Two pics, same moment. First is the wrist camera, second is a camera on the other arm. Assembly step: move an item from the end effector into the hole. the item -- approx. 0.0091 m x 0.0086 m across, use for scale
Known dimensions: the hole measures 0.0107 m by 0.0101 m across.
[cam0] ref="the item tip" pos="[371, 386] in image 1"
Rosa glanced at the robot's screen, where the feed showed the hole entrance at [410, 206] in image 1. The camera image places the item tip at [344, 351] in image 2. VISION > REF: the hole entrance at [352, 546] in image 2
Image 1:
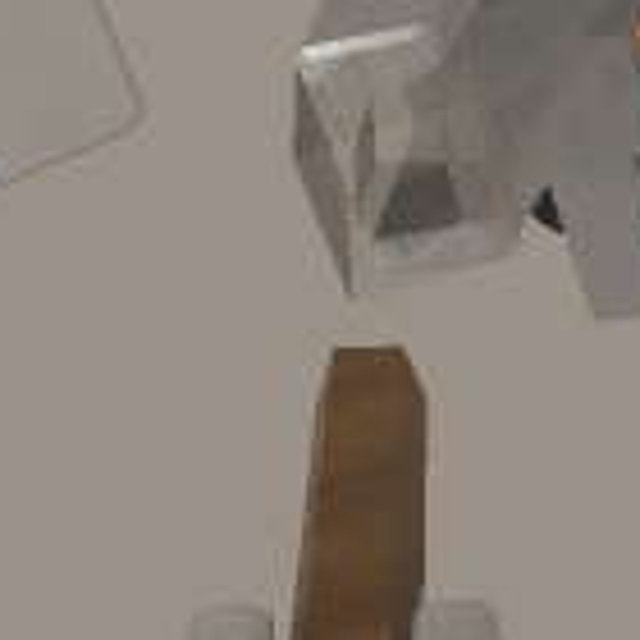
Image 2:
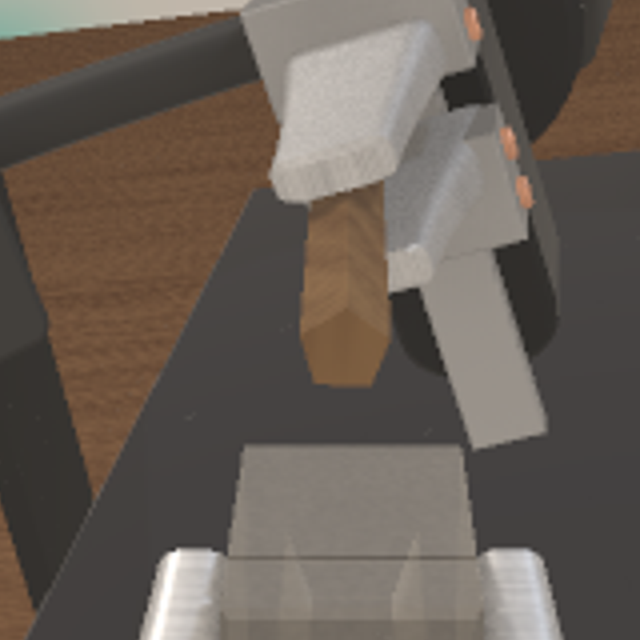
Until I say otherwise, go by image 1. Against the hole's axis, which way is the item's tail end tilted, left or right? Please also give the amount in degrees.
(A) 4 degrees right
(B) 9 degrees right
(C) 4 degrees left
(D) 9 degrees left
C

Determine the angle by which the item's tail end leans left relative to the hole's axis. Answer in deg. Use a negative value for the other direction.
4

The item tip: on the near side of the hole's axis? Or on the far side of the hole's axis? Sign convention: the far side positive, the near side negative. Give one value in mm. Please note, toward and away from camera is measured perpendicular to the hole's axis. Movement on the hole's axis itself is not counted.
0.3
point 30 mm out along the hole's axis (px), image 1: [426, 377]
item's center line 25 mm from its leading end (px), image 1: [356, 594]
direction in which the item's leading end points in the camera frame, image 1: [0.02, -0.47, 0.88]
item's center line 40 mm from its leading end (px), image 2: [346, 206]
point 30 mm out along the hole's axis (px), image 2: [353, 393]
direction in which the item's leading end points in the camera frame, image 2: [0.03, 0.36, -0.93]
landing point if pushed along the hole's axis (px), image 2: [341, 496]
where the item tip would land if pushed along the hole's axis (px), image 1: [363, 212]
